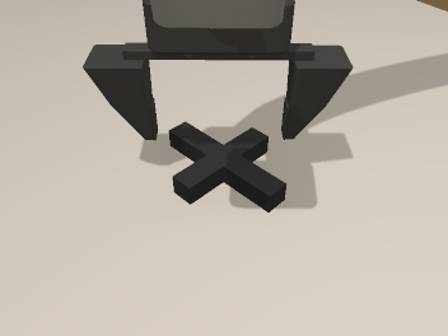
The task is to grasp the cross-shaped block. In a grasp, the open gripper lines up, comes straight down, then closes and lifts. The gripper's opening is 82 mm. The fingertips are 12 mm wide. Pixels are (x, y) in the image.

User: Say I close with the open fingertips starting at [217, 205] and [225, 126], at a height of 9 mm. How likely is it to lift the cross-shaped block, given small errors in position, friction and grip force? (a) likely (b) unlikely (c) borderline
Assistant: a
